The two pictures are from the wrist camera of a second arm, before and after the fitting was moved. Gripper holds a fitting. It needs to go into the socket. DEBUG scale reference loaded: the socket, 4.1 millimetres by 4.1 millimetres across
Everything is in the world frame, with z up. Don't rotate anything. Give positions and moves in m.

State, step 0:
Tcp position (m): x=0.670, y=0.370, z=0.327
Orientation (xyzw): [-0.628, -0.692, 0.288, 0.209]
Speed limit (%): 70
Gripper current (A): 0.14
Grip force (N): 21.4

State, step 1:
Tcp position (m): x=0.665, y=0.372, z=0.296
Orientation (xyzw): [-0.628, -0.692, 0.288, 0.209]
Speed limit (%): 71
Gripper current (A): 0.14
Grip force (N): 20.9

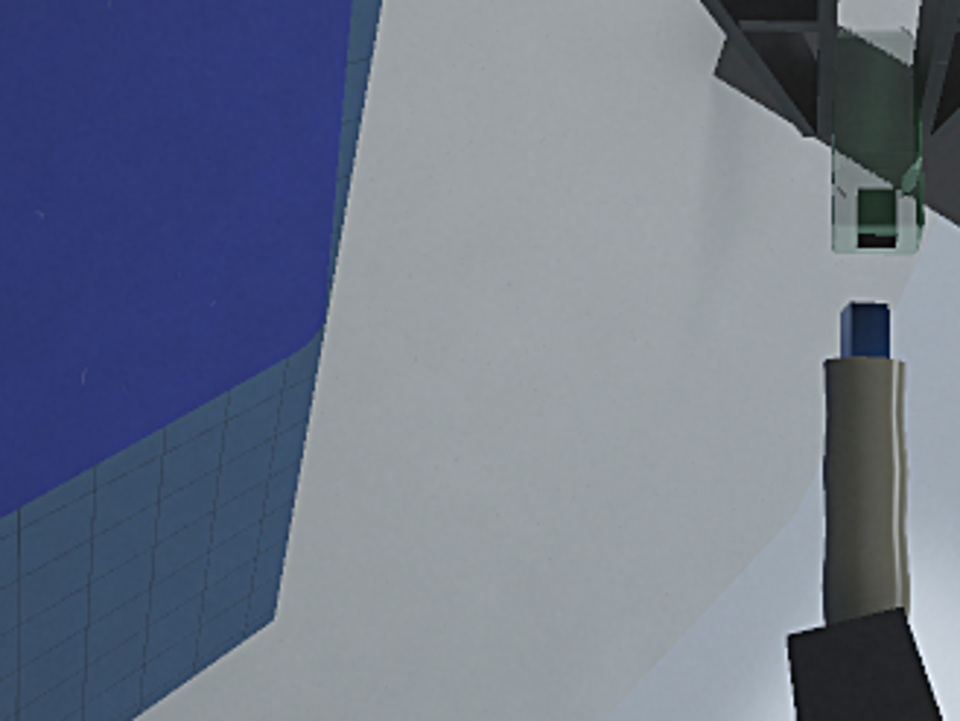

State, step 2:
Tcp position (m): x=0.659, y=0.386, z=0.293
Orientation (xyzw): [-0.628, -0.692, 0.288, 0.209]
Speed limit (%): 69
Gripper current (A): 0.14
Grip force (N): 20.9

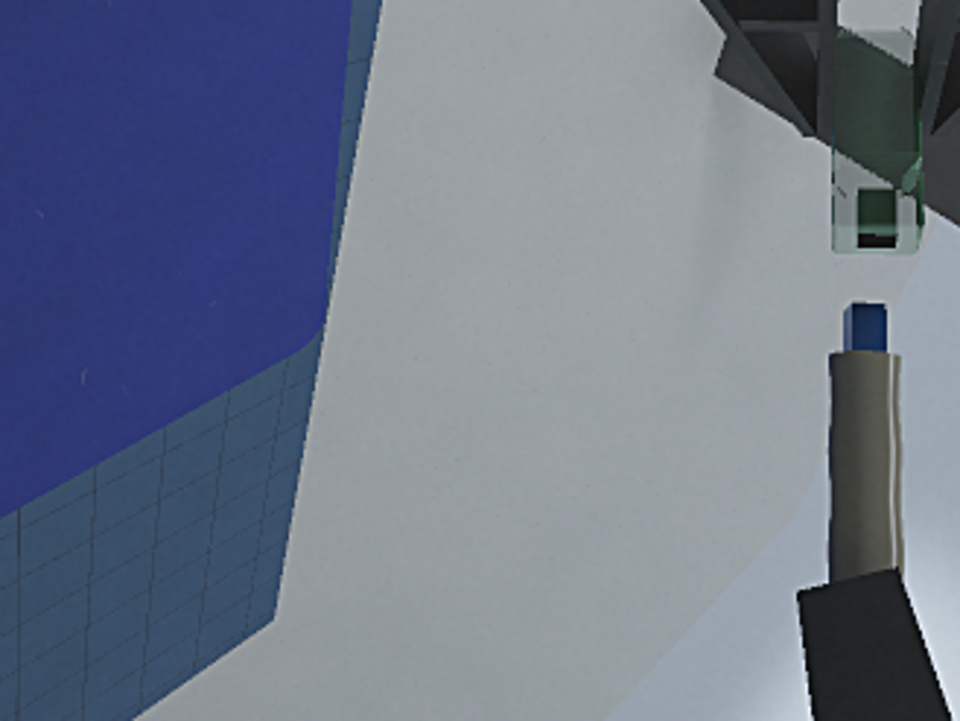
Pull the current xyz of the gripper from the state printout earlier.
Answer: x=0.659, y=0.386, z=0.293

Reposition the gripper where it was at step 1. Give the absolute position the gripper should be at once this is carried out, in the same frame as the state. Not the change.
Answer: x=0.665, y=0.372, z=0.296
